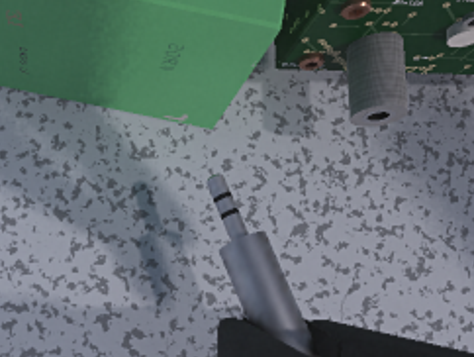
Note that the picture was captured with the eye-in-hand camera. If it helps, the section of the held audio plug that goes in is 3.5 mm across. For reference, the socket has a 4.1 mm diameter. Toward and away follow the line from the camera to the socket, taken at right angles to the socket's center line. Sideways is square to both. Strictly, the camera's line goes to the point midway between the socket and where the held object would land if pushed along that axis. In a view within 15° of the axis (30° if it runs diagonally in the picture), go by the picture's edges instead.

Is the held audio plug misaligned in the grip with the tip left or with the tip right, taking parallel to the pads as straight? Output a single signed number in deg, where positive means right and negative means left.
-20

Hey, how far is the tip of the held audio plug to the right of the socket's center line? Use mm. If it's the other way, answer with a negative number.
-31

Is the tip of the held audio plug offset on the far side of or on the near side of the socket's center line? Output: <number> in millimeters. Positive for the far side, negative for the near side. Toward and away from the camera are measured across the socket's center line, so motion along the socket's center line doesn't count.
-14

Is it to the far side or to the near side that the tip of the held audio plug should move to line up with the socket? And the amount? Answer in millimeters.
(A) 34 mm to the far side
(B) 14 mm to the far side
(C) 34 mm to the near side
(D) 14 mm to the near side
B

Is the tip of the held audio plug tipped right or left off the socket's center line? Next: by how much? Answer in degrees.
20 degrees left

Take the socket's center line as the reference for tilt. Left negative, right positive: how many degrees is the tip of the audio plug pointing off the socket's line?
-20°
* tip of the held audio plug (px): [213, 176]
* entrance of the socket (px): [378, 116]
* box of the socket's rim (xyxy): [367, 111, 389, 120]
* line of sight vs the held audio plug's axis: 74 degrees
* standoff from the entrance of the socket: 14 mm
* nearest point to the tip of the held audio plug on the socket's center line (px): [382, 182]
